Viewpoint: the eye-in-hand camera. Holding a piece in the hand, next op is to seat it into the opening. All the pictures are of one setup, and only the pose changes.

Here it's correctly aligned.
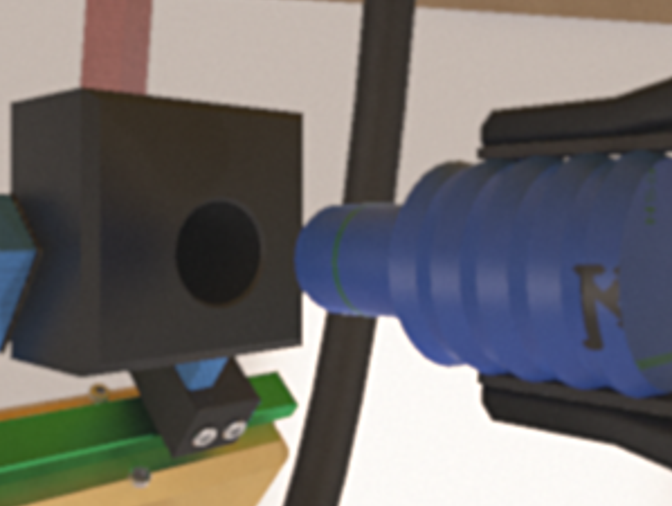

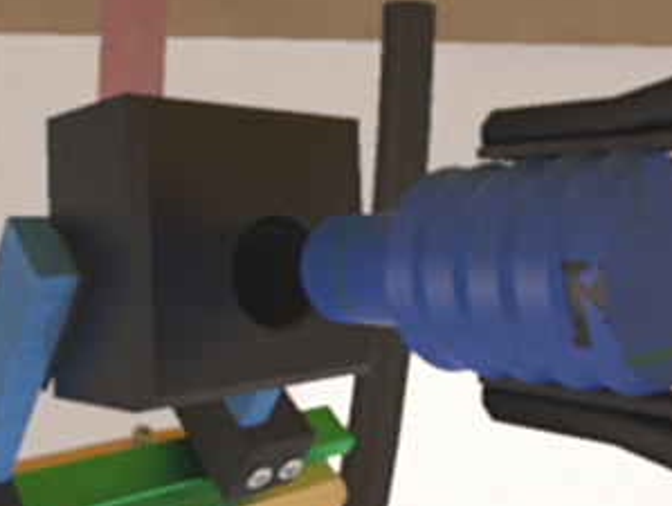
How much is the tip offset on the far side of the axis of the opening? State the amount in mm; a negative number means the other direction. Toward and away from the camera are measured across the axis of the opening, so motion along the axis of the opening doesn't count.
3
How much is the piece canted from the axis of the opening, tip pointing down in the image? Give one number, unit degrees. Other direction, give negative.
-1.4

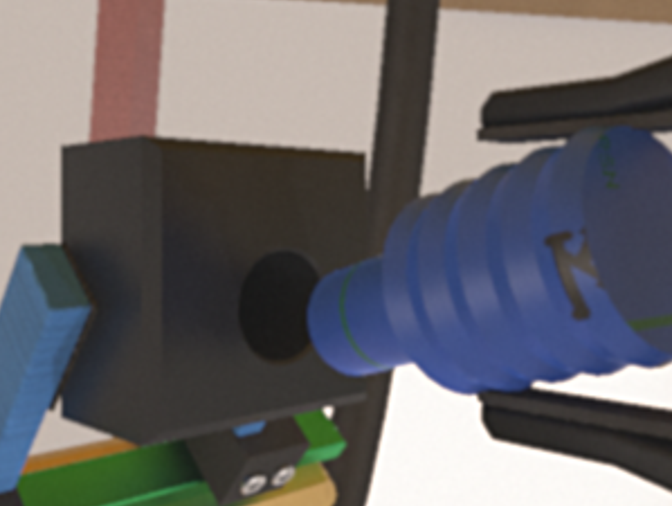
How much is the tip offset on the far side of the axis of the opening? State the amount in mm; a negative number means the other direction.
1
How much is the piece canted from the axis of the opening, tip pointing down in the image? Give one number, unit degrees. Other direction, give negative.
14.0

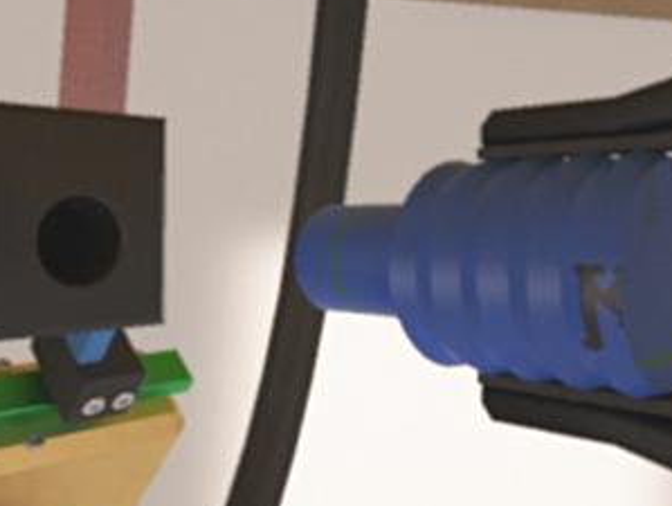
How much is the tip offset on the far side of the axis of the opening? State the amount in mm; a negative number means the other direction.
5
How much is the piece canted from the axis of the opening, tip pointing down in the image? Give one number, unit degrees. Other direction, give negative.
0.9

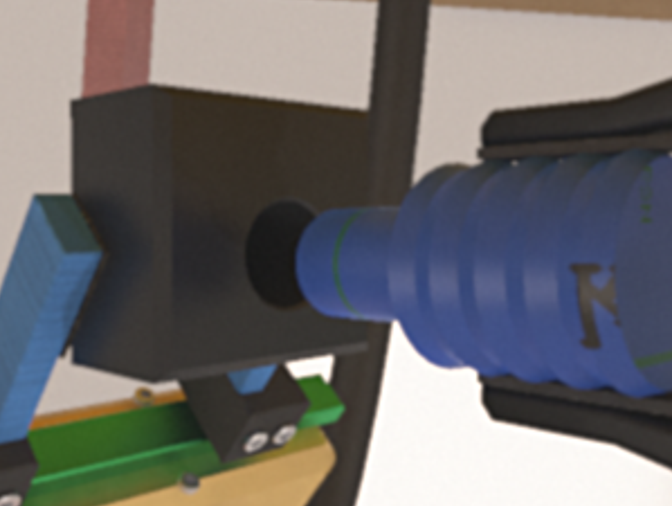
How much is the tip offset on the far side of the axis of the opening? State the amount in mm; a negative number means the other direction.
-5
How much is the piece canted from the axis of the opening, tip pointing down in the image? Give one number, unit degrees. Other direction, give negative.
0.8

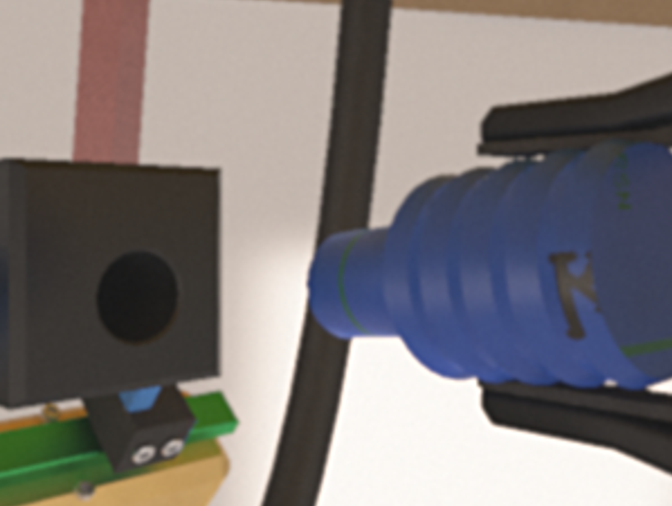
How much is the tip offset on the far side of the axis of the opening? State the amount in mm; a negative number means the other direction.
1
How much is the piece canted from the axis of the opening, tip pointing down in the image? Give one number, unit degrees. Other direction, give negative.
5.4

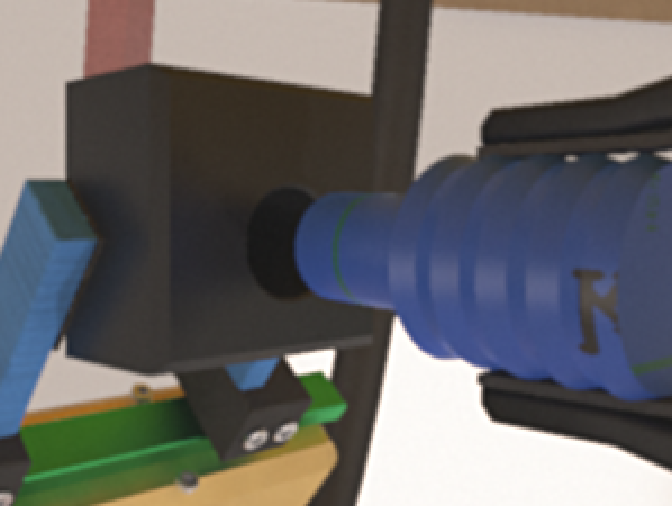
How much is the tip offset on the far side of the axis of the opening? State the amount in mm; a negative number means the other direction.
-2
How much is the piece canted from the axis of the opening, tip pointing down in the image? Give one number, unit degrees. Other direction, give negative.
-2.7

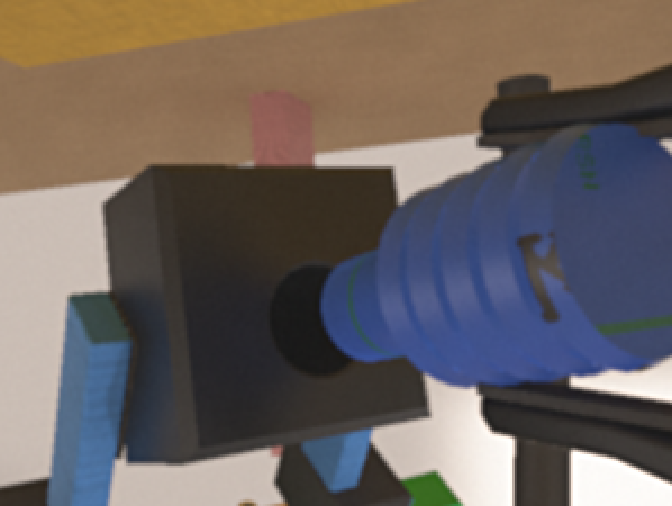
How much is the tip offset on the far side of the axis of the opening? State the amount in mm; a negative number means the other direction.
2
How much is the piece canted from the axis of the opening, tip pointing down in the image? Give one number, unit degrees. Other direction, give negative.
0.0
